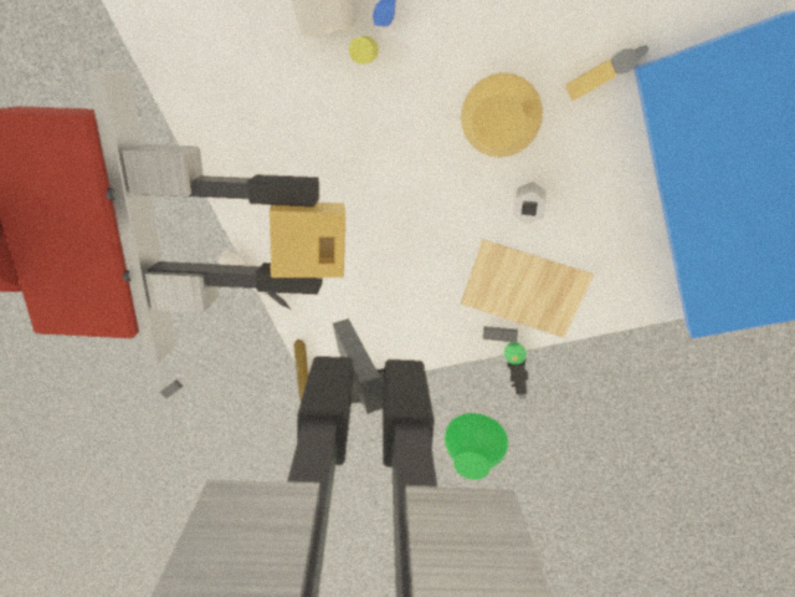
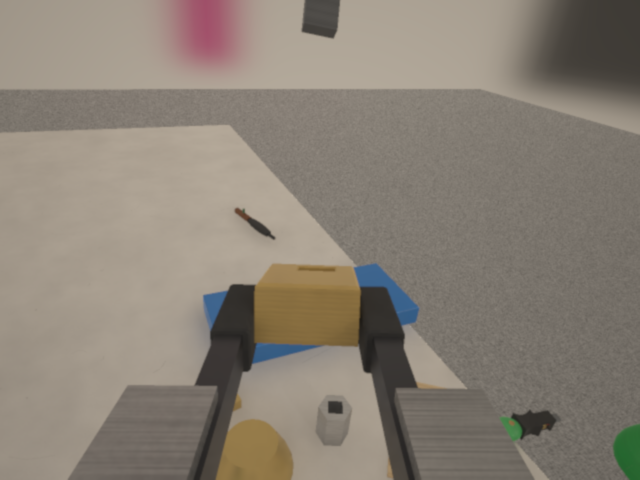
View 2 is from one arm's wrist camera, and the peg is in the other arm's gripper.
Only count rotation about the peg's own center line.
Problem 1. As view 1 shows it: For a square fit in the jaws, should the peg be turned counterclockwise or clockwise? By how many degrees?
11.3° clockwise
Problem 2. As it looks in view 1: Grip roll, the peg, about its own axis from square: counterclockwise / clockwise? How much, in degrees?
11.3° counterclockwise
